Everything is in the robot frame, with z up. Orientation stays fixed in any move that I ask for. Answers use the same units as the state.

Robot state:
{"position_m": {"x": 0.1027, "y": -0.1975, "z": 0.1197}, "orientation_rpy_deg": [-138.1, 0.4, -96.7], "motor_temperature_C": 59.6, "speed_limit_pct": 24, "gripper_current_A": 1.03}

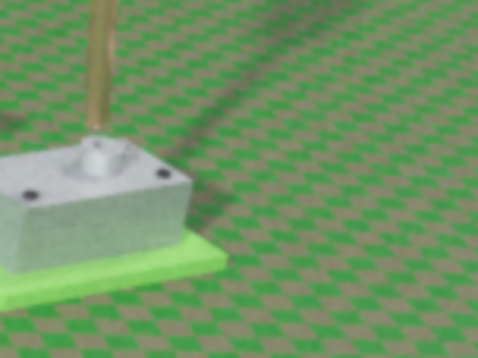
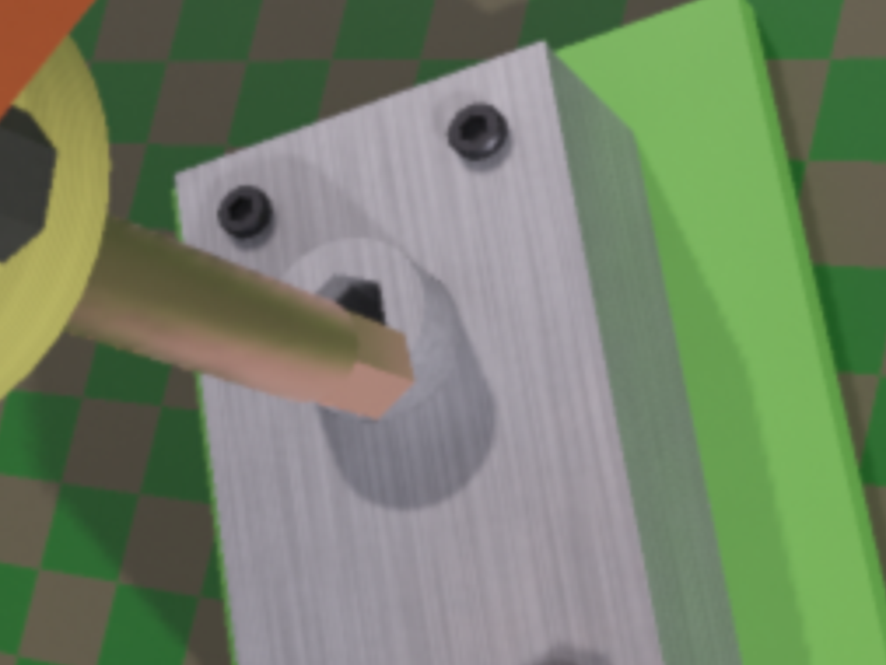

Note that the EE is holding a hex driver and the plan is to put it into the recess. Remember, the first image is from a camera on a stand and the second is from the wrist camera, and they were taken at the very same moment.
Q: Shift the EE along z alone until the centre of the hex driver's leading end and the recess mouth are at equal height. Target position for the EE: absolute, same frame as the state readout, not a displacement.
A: {"x": 0.1027, "y": -0.1975, "z": 0.1100}
